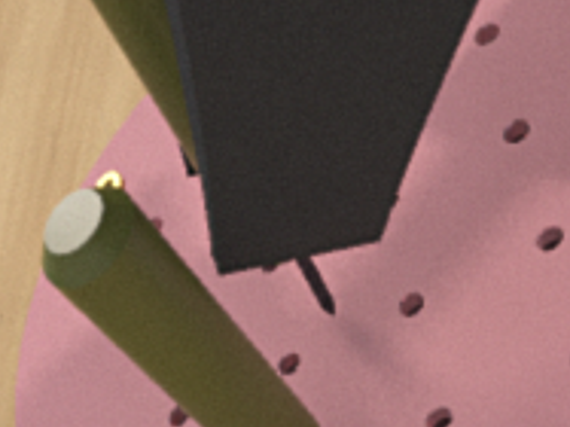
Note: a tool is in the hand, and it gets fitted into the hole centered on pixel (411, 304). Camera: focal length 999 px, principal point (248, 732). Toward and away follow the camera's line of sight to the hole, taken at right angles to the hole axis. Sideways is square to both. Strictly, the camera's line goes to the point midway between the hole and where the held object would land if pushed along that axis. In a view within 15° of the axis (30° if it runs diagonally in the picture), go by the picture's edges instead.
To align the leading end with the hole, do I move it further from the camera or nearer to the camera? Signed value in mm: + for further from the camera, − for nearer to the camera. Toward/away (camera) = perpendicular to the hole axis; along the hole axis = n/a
-6.3
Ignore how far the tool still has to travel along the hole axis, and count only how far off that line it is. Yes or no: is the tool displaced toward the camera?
No
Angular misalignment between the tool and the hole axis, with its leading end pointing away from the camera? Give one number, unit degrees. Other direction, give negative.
8
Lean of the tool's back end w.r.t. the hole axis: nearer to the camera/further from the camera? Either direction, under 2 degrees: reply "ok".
Nearer
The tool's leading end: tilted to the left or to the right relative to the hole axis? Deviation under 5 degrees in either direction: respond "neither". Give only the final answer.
neither
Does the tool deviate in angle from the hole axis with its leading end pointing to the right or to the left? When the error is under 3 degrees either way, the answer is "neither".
Left
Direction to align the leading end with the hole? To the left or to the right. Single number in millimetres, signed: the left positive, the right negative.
-8.8
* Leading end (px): (333, 315)
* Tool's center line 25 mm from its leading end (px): (267, 193)
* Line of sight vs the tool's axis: 35 degrees
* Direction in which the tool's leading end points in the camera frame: [0.37, 0.15, 0.92]
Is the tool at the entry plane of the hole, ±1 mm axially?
Yes
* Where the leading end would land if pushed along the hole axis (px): (334, 316)
